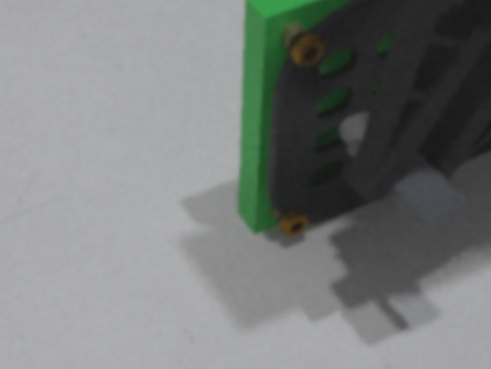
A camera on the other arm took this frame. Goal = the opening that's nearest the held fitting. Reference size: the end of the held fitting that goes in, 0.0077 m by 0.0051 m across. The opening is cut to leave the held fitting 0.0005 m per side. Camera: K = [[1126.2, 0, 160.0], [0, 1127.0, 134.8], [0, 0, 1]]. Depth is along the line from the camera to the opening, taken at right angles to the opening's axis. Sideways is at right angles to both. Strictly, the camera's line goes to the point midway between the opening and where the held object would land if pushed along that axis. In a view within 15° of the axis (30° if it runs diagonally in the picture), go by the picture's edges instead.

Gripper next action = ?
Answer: It's lined up and straight, so guide it straight in.
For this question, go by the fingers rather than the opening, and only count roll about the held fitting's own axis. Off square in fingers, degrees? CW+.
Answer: -31°
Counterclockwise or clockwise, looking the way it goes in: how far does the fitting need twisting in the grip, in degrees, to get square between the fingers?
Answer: clockwise, 31 degrees
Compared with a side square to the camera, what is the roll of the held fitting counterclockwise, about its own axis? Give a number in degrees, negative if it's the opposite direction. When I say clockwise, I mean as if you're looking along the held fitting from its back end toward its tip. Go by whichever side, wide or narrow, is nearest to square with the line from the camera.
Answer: -36
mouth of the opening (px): (335, 103)
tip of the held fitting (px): (354, 123)
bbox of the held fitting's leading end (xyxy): [338, 110, 370, 136]
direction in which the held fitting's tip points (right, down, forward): [-0.47, -0.59, 0.65]
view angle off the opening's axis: 54°
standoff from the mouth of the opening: 6.6 mm
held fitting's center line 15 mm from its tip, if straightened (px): (400, 170)
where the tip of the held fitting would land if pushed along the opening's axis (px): (335, 104)
